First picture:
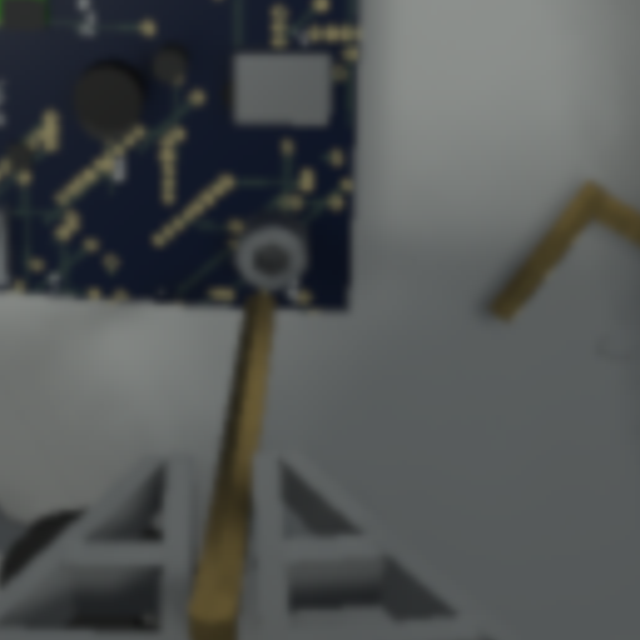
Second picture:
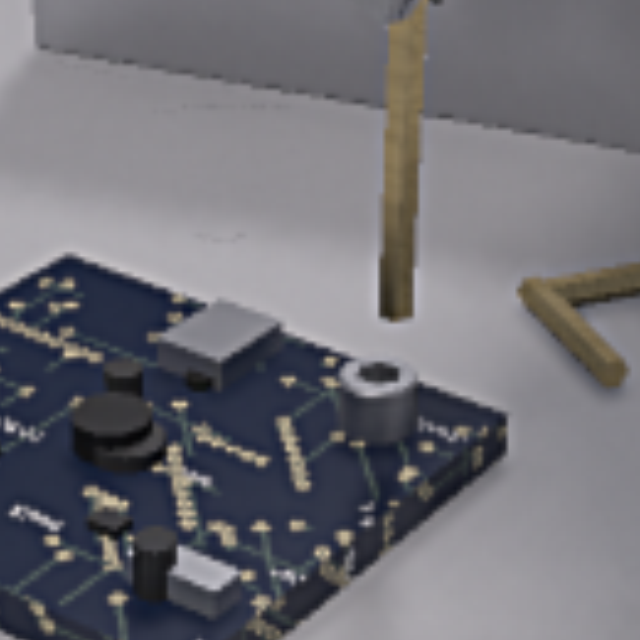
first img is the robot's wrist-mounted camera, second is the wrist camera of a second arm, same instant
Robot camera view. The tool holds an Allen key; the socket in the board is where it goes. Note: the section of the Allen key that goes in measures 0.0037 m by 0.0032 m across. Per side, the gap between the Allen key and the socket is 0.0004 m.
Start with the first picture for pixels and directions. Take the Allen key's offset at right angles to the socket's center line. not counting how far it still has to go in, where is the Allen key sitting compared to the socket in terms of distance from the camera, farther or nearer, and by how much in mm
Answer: farther, 2.1 mm
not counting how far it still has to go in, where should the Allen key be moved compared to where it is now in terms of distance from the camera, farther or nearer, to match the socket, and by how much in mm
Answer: nearer, 2.1 mm
